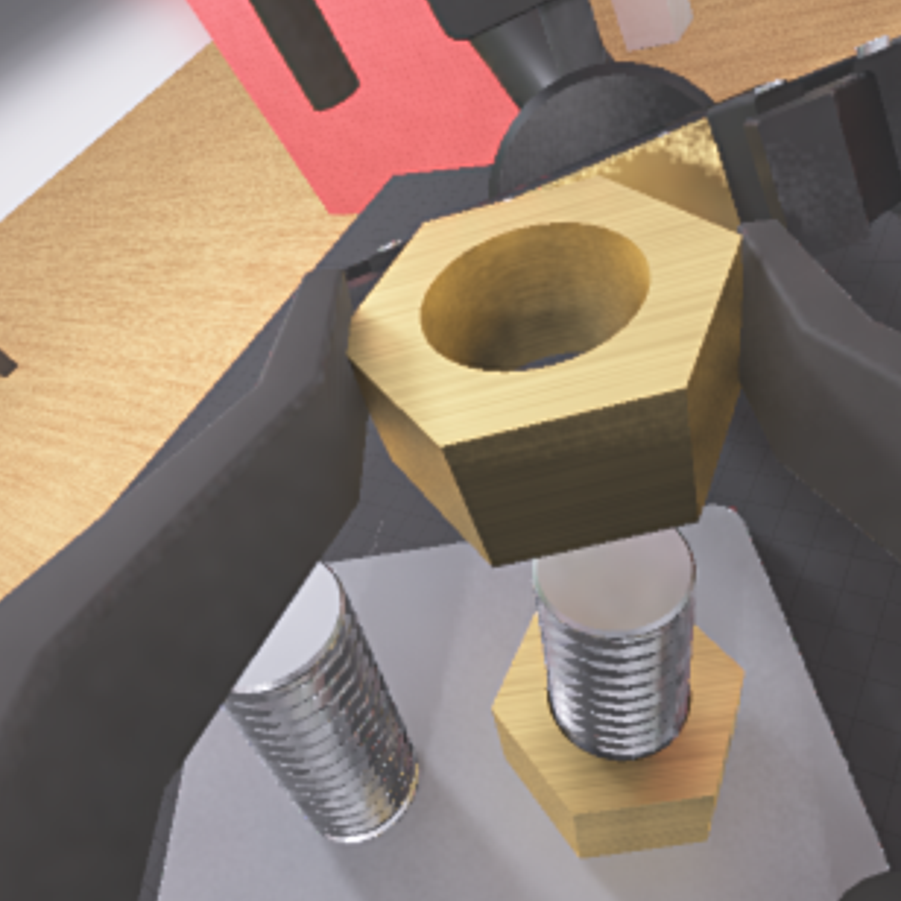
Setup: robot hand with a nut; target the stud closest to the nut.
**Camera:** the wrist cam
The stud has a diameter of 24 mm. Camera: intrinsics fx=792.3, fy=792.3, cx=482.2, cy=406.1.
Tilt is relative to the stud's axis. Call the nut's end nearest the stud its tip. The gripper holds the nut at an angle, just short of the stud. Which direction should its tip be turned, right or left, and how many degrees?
Left, 6 degrees
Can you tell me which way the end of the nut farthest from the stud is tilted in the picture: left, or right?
Left
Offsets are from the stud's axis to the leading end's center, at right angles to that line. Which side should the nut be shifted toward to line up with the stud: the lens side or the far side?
the lens side
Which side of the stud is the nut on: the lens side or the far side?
the far side
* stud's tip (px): (612, 562)
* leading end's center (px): (564, 420)
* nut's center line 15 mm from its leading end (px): (541, 328)
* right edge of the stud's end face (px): (690, 559)
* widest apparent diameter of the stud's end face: 155 px
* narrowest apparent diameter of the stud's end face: 126 px
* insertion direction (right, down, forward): [0.13, 0.73, 0.67]
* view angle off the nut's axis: 44 degrees
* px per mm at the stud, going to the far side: 5.8
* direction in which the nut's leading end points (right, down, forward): [0.24, 0.69, 0.69]
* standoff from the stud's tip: 26.1 mm
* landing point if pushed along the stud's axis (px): (576, 549)
